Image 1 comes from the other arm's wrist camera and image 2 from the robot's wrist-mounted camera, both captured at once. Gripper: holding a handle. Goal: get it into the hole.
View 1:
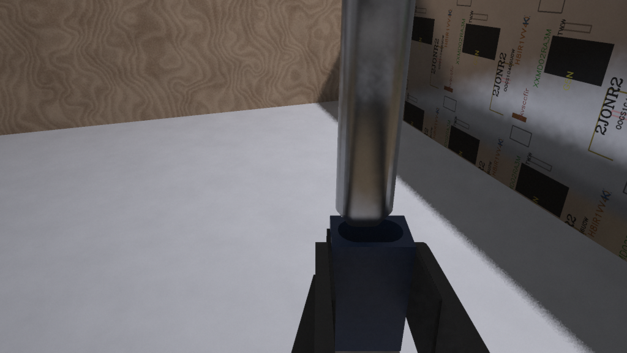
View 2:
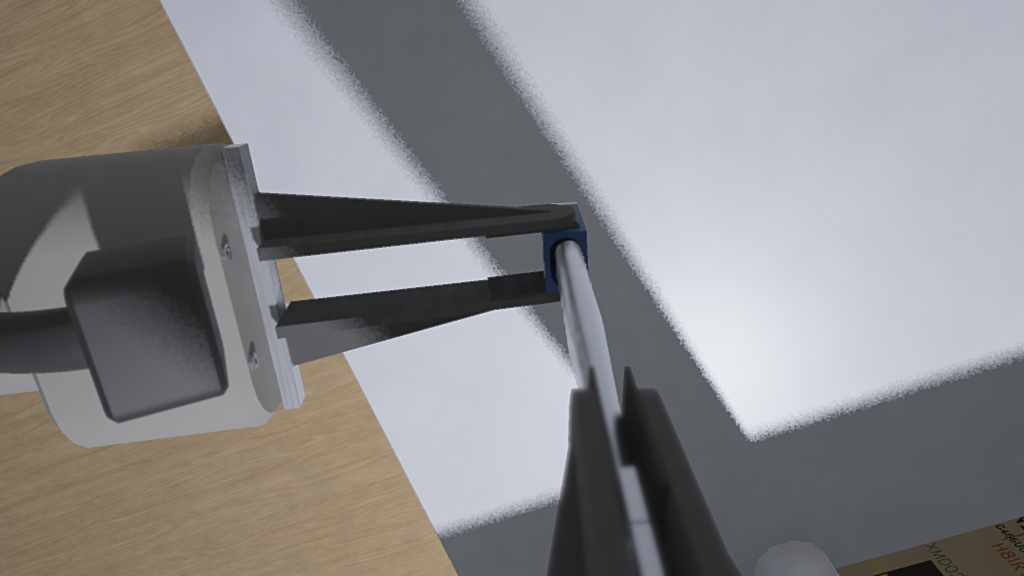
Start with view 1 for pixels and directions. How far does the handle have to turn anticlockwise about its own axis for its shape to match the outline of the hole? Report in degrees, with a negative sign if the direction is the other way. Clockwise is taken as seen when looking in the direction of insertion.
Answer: 0

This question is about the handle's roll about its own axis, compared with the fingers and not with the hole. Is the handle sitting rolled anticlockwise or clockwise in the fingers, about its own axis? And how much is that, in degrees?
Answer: 4° anticlockwise

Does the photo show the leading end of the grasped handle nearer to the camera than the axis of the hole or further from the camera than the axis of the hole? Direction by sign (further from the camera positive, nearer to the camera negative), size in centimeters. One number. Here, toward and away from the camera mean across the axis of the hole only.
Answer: +0.02

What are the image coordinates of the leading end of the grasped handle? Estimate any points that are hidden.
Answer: (363, 221)

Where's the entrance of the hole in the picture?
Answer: (370, 230)

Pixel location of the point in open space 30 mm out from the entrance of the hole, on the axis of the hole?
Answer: (379, 116)

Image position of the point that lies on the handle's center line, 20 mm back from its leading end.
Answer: (368, 147)

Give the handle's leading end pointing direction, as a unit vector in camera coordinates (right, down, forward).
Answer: [0.00, 0.89, 0.45]

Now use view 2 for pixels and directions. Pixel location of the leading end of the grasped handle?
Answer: (568, 259)

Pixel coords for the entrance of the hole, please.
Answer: (566, 262)

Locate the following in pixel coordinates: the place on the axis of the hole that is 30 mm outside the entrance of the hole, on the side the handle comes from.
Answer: (573, 297)

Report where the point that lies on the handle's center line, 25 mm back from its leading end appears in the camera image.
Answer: (574, 287)

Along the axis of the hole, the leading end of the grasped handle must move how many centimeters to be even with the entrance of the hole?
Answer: 0.23 cm

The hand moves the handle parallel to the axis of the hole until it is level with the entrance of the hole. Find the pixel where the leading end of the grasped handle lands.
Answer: (567, 256)

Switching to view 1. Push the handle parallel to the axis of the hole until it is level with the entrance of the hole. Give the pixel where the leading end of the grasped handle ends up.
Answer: (362, 228)

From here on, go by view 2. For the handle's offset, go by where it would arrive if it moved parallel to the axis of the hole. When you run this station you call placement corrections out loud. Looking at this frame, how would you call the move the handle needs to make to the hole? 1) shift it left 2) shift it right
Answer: 1

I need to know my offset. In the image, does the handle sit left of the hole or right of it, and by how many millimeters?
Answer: Right of it, 0.8 mm
